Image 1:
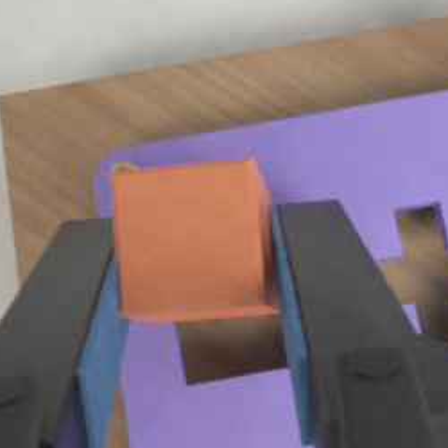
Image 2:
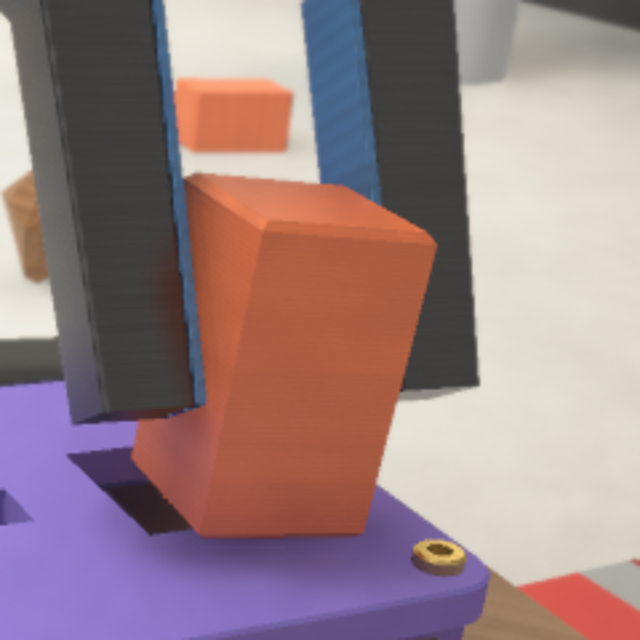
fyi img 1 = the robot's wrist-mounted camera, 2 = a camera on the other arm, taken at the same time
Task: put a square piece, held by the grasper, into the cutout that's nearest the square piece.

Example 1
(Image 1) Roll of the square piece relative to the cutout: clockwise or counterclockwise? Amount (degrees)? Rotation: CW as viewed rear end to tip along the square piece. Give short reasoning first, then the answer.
Across its tip, its midline runs from (215, 208) to (223, 312)
Matched to the cutout, that would run from (210, 209) to (228, 311)
So it's rolled about 6° clockwise
=> 6° clockwise

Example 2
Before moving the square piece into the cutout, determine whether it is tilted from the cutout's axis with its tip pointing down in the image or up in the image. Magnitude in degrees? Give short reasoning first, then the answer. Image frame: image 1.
Tip at (219, 259)
30 mm back along its center line: (187, 237)
If it were straight, that would be at (210, 233)
The difference has a component of 3.8 px down in the image
At about 7.76 px/mm, that's 3.8 / 7.76 = 0.5 mm
Its rear end leans asin(0.5 / 30) = 1° that way, so its tip points up in the image
=> 1° up

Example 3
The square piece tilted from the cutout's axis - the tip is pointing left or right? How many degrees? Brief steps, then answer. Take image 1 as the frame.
Tip at (219, 259)
30 mm back along its center line: (187, 237)
If it were straight, that would be at (210, 233)
The difference has a component of 22.5 px left
At about 7.79 px/mm, that's 22.5 / 7.79 = 2.9 mm
Its rear end leans asin(2.9 / 30) = 6° that way, so its tip points right
=> 6° right

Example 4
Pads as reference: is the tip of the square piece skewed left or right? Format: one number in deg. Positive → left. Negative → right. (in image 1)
-6

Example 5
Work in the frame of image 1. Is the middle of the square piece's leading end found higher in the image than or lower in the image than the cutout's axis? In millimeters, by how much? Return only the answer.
8.0 mm higher

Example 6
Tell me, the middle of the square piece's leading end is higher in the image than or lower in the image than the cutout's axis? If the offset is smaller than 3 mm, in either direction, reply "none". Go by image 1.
higher
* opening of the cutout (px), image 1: (237, 309)
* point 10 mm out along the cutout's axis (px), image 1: (236, 306)
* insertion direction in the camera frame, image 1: [0.04, 0.23, 0.97]
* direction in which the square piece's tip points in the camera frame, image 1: [0.14, 0.21, 0.97]
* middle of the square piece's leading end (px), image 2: (243, 502)
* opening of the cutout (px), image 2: (191, 481)
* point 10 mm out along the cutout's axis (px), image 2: (200, 396)
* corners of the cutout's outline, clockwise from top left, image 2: (64, 454), (227, 434), (322, 509), (149, 535)
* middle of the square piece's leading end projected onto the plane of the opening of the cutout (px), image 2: (241, 511)
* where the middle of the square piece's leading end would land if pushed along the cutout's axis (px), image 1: (219, 260)
